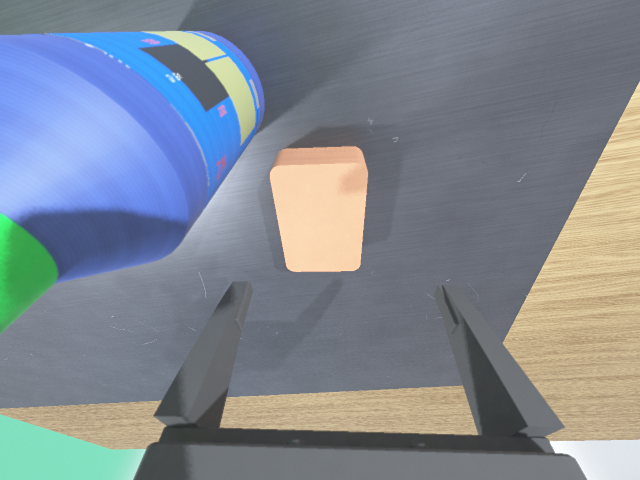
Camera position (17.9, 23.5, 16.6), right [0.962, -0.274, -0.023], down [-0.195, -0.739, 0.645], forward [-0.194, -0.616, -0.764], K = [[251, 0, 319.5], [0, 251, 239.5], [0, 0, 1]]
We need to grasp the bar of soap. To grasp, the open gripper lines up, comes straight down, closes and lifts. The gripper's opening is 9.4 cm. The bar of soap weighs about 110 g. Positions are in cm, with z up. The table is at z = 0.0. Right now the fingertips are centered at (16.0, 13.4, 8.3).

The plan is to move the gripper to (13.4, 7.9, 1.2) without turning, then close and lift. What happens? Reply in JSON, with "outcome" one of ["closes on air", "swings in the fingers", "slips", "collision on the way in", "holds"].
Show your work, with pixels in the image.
Open fingertips: (270, 267) and (377, 269)
Their height above the table: 1.2 cm
Way in: clear.
Between the pads: nothing. They close 0.7 cm to the side of it.
Answer: {"outcome": "closes on air"}

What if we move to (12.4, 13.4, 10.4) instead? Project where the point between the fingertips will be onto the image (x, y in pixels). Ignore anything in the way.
(270, 335)

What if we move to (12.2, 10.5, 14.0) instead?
(277, 446)

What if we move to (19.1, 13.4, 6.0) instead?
(394, 247)

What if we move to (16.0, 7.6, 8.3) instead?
(362, 343)
